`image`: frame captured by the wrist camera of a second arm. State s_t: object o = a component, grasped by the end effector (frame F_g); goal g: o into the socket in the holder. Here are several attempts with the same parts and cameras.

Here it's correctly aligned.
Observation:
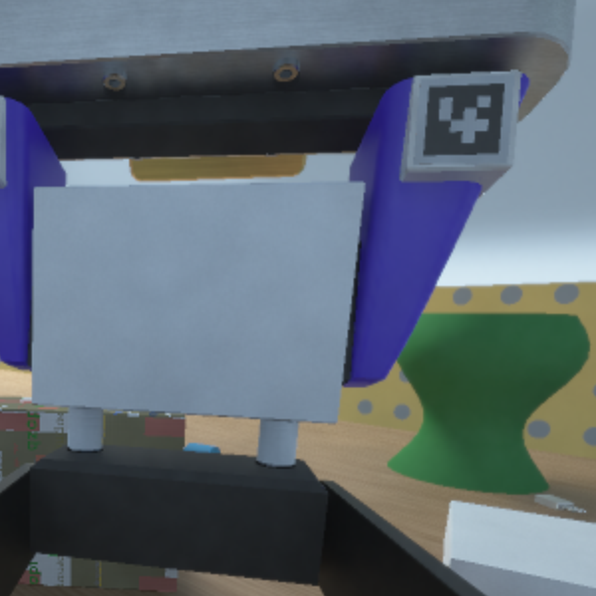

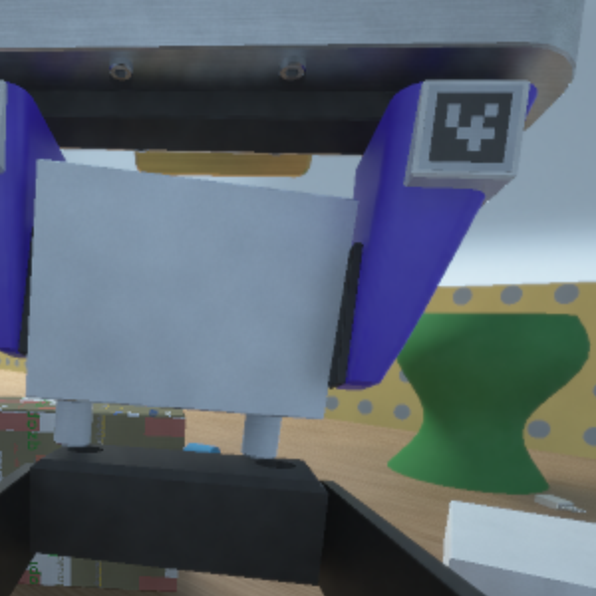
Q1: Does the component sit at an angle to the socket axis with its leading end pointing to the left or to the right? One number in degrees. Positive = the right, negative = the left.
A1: -3
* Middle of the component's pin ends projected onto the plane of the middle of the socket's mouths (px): (166, 455)

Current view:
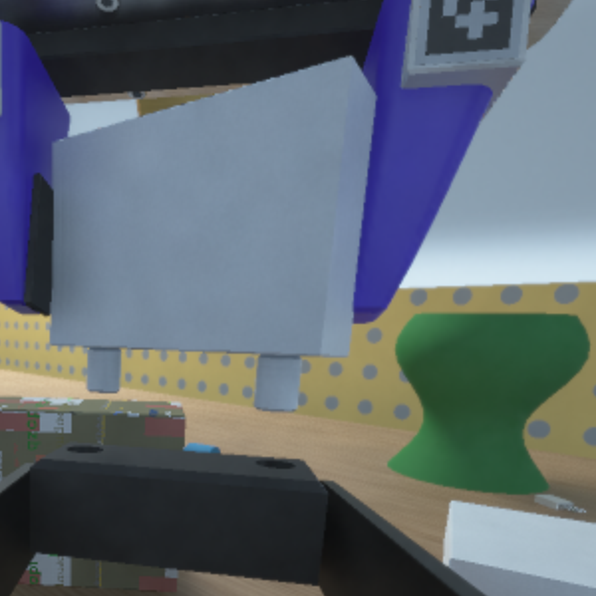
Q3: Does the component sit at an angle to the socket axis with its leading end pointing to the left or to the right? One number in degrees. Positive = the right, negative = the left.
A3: 0
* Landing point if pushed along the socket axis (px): (175, 459)

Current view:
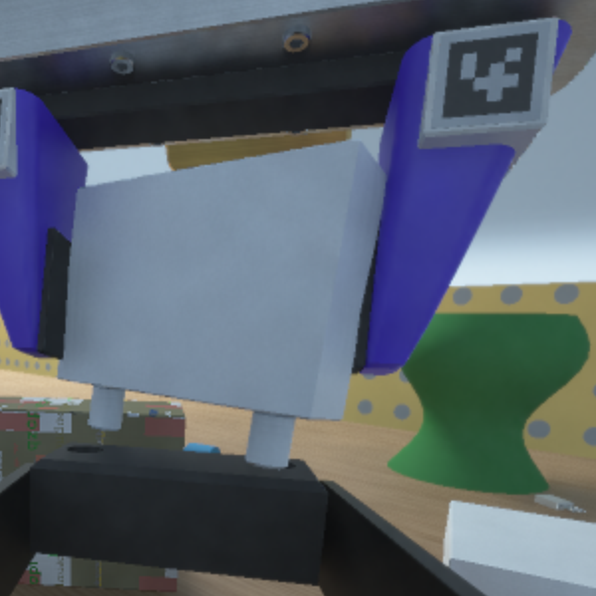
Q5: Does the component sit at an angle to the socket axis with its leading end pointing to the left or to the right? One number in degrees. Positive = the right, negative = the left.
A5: -5
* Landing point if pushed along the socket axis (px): (174, 458)

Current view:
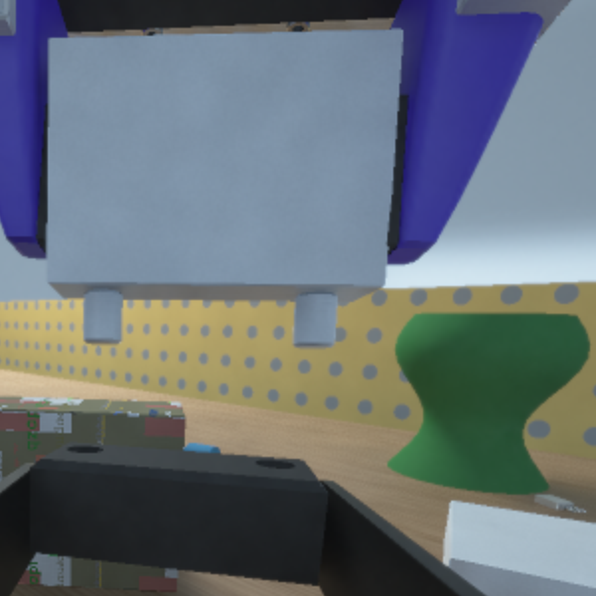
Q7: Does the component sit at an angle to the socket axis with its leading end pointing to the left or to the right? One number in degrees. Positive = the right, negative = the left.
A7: 2
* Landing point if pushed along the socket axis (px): (198, 463)

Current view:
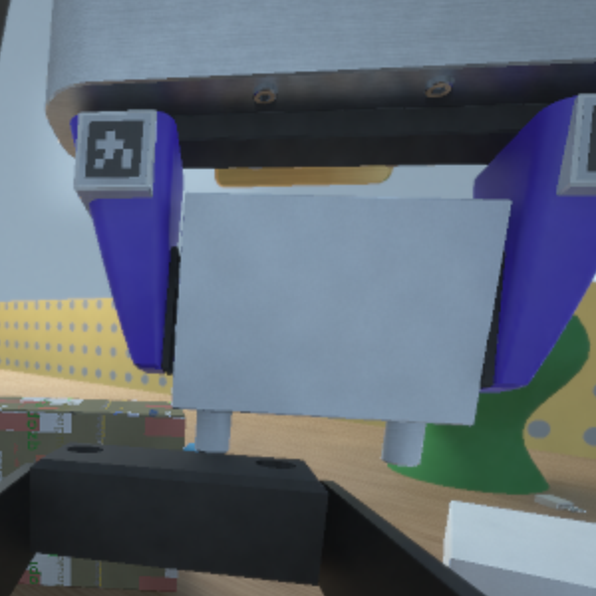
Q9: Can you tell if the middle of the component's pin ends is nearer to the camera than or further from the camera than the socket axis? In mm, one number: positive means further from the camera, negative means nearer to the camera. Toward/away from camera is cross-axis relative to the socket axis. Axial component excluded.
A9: 11
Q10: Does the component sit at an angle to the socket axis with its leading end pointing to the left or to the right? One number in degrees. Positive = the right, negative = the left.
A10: 0
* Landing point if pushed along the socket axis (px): (304, 458)

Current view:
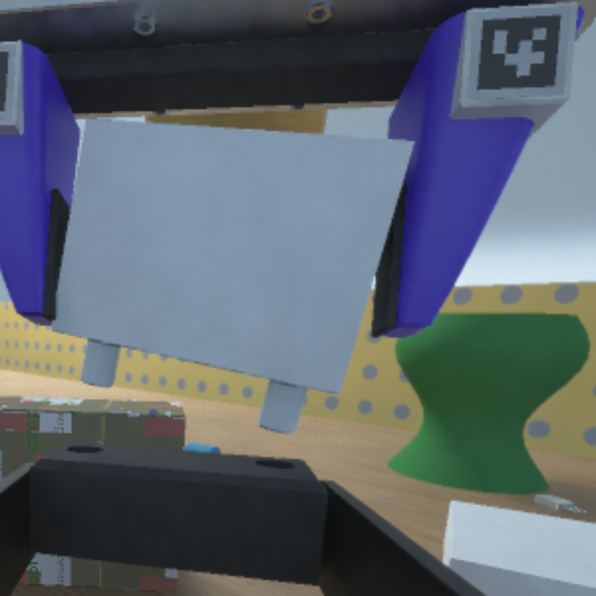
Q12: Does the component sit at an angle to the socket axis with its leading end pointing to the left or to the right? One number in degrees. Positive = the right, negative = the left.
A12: -9
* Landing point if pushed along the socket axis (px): (177, 454)

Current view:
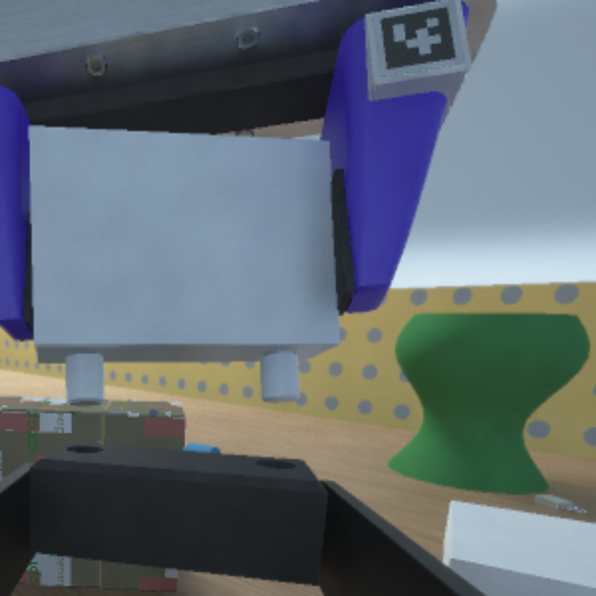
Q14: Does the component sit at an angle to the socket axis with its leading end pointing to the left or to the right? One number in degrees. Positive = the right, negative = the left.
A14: 6
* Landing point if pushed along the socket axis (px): (181, 459)
